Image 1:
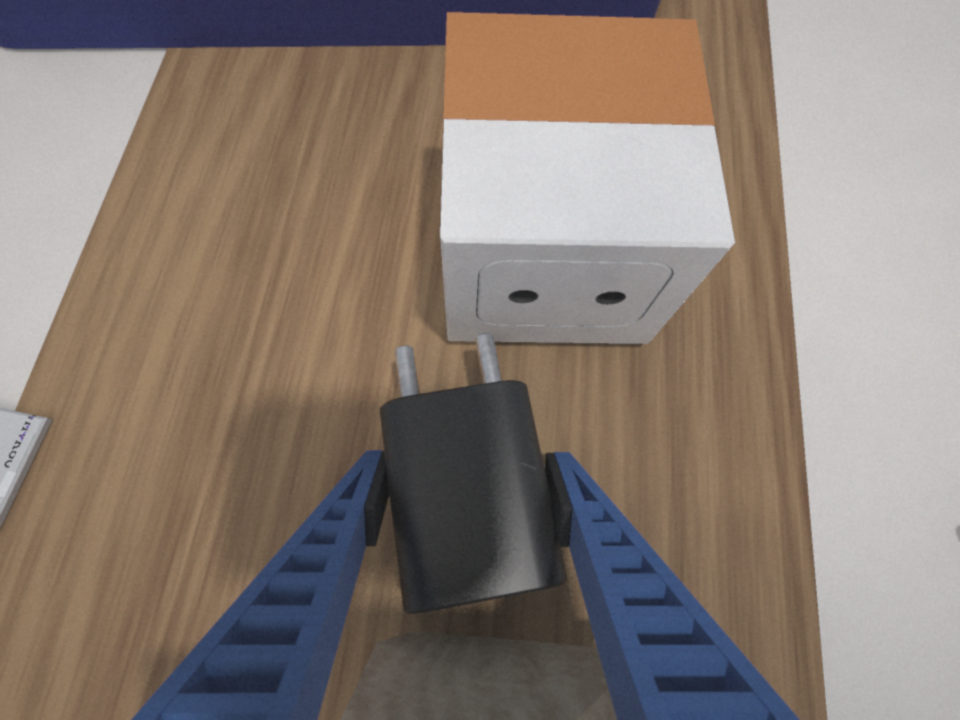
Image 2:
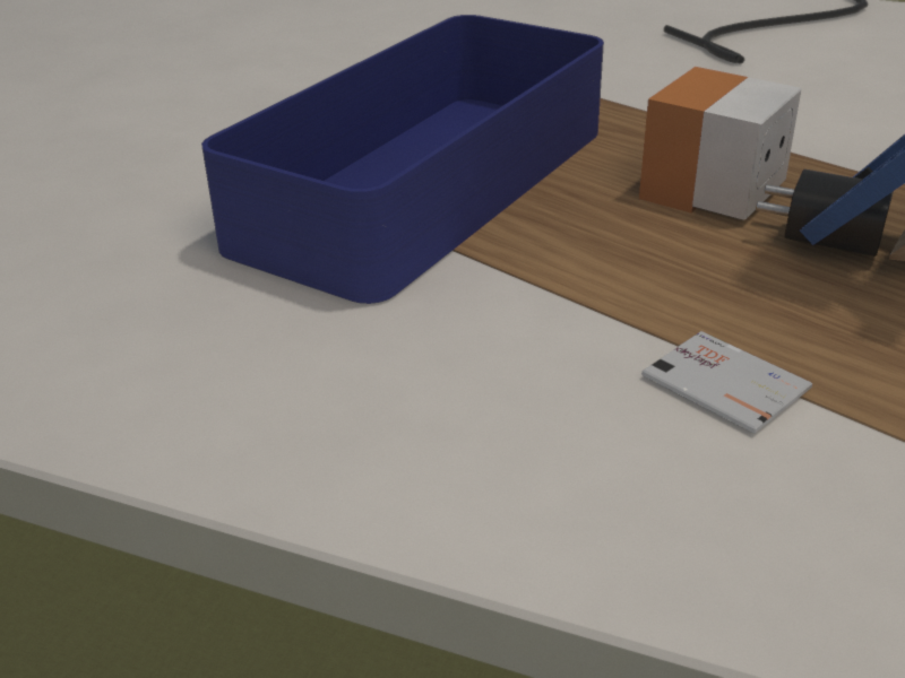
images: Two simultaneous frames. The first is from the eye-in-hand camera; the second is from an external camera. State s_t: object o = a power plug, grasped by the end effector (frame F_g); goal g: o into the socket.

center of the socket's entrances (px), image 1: (567, 297)
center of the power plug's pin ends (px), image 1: (443, 341)
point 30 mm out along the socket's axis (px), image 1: (574, 433)
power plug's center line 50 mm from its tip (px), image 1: (480, 565)
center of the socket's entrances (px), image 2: (774, 148)
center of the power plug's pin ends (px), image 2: (760, 197)
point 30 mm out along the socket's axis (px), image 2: (837, 163)
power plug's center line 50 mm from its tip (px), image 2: (872, 218)
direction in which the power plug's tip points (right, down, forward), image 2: [-0.91, -0.24, 0.35]
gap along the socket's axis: 5.5 mm
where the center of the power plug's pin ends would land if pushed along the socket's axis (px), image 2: (749, 194)
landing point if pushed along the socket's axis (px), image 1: (444, 320)

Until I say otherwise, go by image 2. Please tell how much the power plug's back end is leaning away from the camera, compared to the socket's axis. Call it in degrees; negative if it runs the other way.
+9.6

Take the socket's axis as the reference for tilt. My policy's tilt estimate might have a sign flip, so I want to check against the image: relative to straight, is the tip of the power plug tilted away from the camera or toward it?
The tip is tilted toward the camera.

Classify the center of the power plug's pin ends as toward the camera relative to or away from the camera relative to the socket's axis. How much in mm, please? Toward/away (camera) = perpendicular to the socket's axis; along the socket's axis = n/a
toward, 18.8 mm

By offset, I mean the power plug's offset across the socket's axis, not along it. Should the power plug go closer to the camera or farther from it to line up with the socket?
Farther

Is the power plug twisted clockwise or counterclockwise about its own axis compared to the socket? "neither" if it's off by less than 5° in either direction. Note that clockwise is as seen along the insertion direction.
neither

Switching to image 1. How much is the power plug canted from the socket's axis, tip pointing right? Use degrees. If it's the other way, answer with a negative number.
-10.1

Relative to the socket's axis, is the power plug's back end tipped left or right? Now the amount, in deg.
right, 10.1°
